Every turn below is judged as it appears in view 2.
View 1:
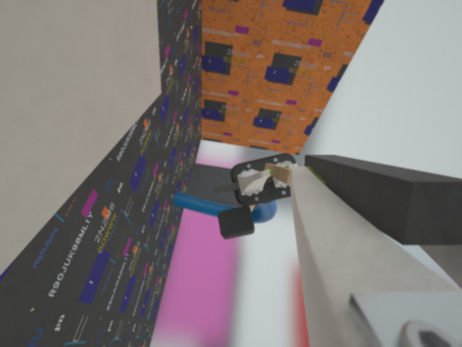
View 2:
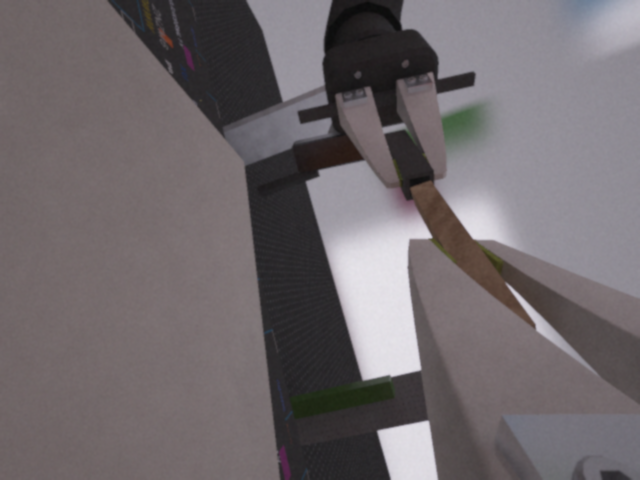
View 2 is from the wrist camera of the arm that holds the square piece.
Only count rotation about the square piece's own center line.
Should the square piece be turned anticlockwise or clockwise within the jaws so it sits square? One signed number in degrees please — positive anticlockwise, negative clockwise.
-23

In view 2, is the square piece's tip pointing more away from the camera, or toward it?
Away

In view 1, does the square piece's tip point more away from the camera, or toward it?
Toward

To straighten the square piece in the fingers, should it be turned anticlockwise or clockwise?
Clockwise
